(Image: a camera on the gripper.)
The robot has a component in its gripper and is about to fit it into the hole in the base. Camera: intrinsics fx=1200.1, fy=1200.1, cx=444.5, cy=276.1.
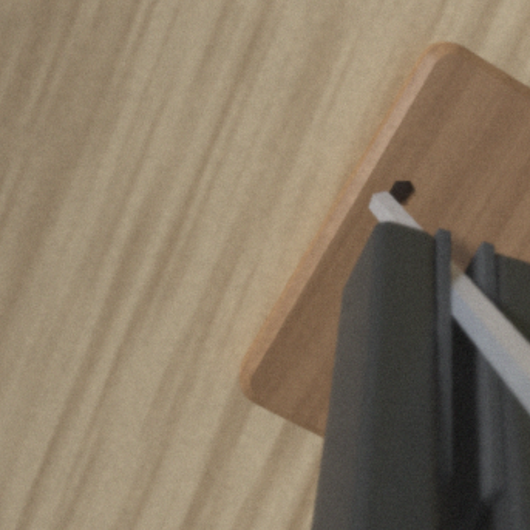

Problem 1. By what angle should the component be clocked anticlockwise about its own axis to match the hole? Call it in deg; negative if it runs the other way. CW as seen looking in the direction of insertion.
-12

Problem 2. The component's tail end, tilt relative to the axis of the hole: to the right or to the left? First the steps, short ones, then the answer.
Tip at (382, 204)
50 mm back along its center line: (464, 300)
If it were straight, that would be at (445, 289)
The difference has a component of 18.9 px to the right
At about 10.46 px/mm, that's 18.9 / 10.46 = 1.8 mm
Its tail end leans asin(1.8 / 50) = 2° that way, so its tip points to the left
So: right

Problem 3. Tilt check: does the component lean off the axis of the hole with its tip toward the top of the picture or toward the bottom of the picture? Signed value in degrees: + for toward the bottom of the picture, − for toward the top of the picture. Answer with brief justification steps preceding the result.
Tip at (382, 204)
50 mm back along its center line: (464, 300)
If it were straight, that would be at (445, 289)
The difference has a component of 11.3 px toward the bottom of the picture
At about 10.31 px/mm, that's 11.3 / 10.31 = 1.1 mm
Its tail end leans asin(1.1 / 50) = 1° that way, so its tip points toward the top of the picture
So: -1

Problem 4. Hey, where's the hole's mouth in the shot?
(402, 193)

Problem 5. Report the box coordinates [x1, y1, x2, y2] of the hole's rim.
[389, 180, 416, 205]

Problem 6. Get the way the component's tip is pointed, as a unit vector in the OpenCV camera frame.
[-0.20, -0.24, 0.95]

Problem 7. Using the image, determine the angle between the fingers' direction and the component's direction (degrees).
32°

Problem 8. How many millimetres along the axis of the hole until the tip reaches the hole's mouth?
Can't tell exactly from nearly end-on: probably 0 to 9 mm. A side view would help.

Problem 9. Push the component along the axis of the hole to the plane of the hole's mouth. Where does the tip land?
(376, 196)
